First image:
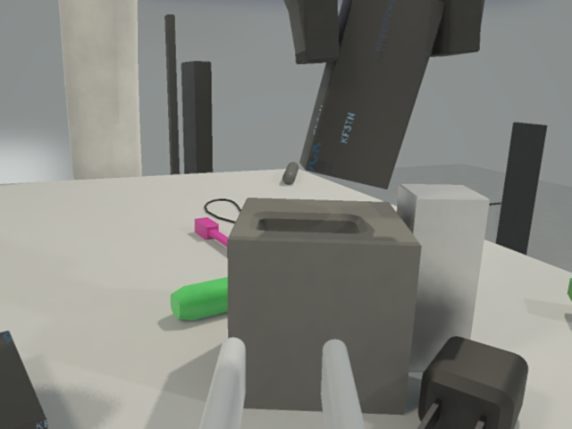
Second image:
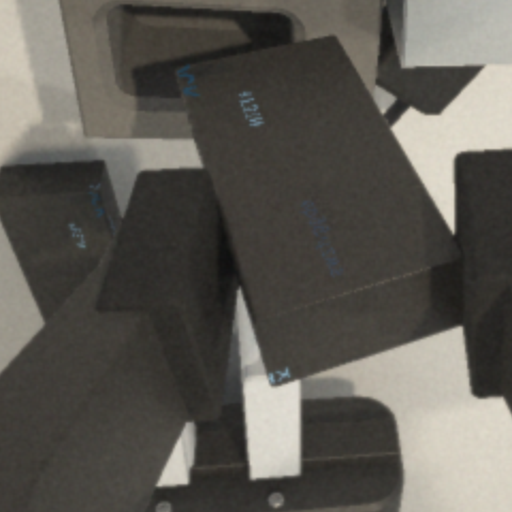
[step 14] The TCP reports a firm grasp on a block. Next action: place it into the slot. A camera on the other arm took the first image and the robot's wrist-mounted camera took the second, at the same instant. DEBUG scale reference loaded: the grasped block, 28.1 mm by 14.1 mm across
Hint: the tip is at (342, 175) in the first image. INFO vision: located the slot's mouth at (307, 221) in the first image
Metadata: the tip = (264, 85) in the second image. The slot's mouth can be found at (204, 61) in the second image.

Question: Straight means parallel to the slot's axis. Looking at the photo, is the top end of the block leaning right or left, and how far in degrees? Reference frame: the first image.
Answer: Right, 13°
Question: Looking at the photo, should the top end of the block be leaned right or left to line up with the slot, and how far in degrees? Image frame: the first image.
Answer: Left, 13°
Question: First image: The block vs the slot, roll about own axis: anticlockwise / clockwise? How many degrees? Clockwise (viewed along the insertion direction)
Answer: 9° anticlockwise
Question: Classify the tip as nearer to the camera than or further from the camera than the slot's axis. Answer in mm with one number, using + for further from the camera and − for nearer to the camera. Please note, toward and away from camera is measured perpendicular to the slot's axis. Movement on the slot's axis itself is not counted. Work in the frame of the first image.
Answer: +5
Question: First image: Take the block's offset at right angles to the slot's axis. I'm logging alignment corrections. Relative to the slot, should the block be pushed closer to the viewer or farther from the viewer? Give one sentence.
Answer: It should be pushed closer to the viewer.
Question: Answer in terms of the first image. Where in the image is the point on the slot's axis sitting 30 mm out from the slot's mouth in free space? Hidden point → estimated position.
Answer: (311, 130)
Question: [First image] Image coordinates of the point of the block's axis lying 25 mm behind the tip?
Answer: (364, 100)
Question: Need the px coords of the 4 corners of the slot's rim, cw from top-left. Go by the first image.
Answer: (259, 212), (355, 215), (362, 232), (254, 228)
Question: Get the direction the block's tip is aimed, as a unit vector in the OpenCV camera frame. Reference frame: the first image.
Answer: [-0.25, 0.93, 0.25]
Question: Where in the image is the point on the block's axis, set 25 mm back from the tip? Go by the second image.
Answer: (301, 170)
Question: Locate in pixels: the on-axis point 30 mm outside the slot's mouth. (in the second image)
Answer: (195, 157)
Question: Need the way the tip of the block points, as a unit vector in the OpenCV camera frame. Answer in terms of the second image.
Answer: [-0.39, -0.66, 0.65]
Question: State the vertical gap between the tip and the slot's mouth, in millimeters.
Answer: 15
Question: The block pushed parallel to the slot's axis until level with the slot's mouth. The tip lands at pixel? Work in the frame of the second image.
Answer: (263, 42)
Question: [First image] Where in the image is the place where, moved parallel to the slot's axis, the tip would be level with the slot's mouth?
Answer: (340, 219)
